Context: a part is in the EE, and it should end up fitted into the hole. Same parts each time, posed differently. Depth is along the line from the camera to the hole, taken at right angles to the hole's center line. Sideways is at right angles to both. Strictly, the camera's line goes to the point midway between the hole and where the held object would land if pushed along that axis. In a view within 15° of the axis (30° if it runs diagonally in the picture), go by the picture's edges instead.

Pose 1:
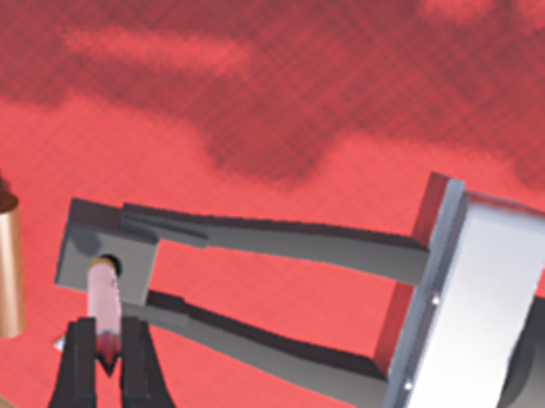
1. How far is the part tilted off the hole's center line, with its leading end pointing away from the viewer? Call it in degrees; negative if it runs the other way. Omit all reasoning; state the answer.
4.5
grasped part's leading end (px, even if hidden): (100, 269)

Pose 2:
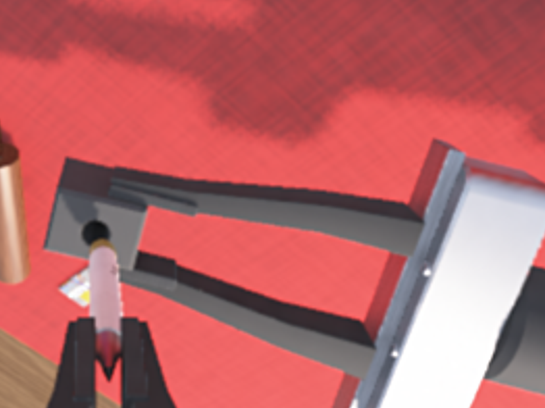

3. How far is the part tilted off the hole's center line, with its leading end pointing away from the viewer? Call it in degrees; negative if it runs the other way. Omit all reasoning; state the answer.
6.8
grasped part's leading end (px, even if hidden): (102, 251)

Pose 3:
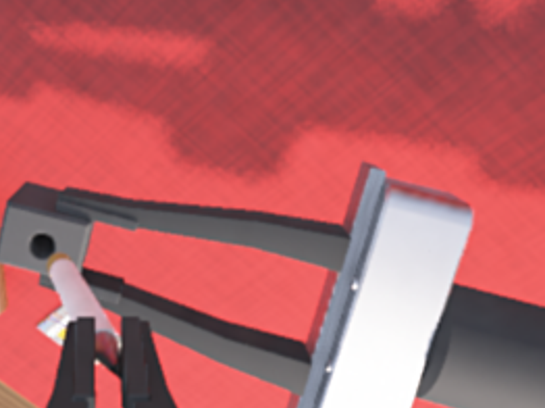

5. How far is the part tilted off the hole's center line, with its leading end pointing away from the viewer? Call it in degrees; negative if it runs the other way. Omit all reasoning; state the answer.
10.2
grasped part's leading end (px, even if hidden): (59, 264)

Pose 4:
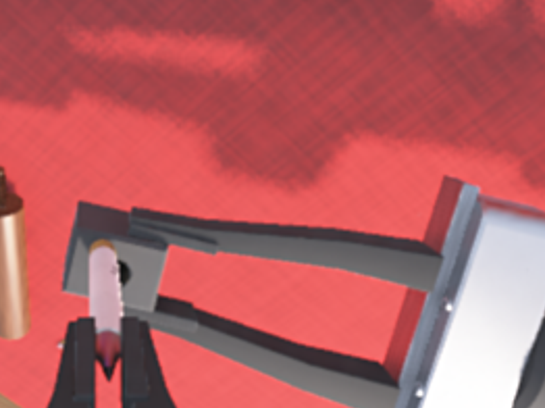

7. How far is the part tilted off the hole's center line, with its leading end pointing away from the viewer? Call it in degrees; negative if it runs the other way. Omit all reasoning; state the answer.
0.7
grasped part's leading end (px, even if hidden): (102, 251)

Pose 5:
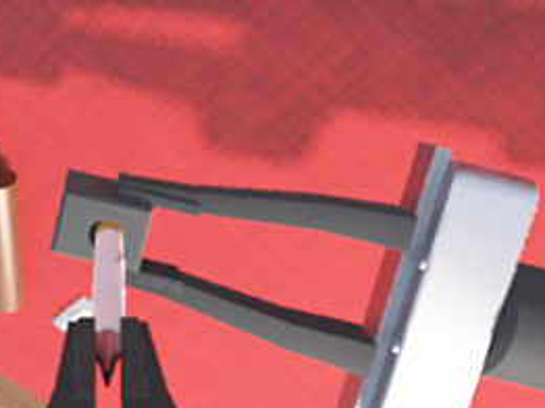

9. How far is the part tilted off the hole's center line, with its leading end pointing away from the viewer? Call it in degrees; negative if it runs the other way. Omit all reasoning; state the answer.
-4.7
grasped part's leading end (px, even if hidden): (109, 231)

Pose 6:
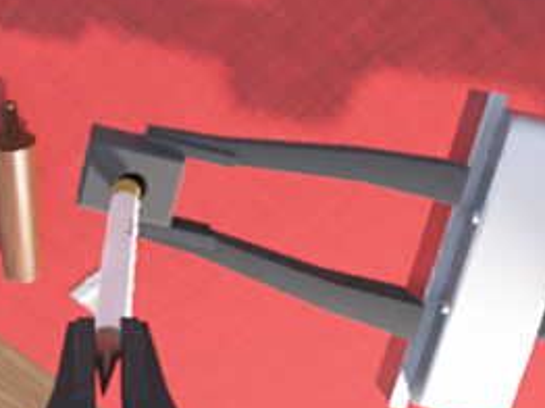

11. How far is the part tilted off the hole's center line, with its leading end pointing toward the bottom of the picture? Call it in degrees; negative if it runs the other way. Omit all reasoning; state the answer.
-15.6
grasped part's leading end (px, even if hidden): (125, 189)

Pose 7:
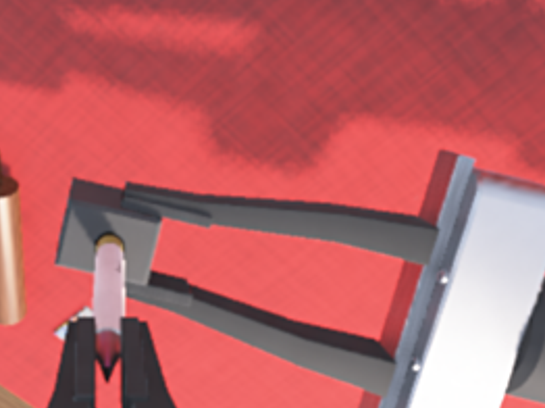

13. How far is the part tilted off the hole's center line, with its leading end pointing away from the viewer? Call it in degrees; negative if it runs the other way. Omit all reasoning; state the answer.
-0.9
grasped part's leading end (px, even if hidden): (109, 247)

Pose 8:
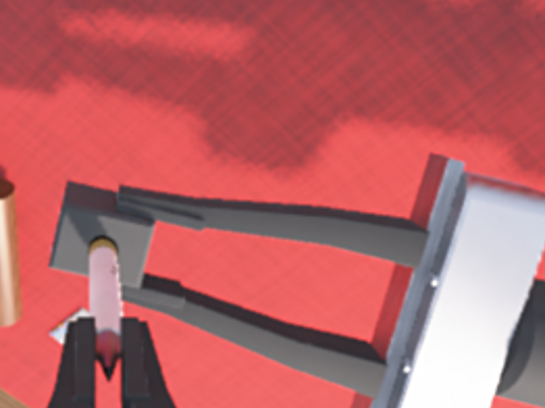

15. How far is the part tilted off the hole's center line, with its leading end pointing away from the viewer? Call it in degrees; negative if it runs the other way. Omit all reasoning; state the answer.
0.0
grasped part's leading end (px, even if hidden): (102, 251)
